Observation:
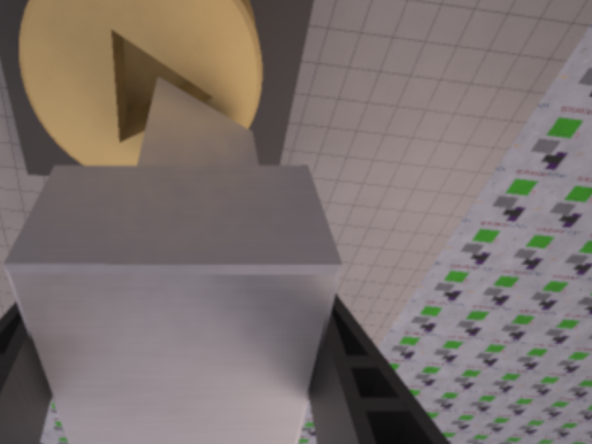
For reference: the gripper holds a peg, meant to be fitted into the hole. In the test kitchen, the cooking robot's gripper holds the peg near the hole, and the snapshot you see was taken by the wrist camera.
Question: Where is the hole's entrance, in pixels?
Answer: (148, 93)
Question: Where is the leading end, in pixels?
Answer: (191, 130)
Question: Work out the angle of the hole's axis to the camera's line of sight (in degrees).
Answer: 24 degrees
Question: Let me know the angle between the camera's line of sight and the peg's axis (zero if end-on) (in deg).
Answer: 23 degrees
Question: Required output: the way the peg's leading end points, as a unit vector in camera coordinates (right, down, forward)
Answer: [0.01, -0.67, 0.74]
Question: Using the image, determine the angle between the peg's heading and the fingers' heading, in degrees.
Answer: 0 degrees
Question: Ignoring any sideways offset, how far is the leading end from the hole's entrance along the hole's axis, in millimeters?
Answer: 4.5 mm
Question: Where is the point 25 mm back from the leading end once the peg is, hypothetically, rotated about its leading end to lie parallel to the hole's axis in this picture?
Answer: (189, 169)
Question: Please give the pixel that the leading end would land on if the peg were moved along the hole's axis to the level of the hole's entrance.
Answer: (192, 124)
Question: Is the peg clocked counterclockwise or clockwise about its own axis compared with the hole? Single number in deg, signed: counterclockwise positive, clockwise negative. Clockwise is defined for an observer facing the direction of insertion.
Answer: 4
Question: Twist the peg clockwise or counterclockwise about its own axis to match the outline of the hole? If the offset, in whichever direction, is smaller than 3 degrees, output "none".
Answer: clockwise
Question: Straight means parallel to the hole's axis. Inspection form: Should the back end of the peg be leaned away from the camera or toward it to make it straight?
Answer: The back end should be leaned 5° away from the camera.
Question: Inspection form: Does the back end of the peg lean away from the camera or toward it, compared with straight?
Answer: The back end leans 5° toward the camera.
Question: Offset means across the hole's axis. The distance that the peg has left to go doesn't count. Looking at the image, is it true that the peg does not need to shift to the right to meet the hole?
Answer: Yes
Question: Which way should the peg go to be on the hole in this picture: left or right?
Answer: left
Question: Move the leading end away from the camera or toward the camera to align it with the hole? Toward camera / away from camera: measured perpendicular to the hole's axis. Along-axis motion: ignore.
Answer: toward
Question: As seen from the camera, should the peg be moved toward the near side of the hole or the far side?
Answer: near
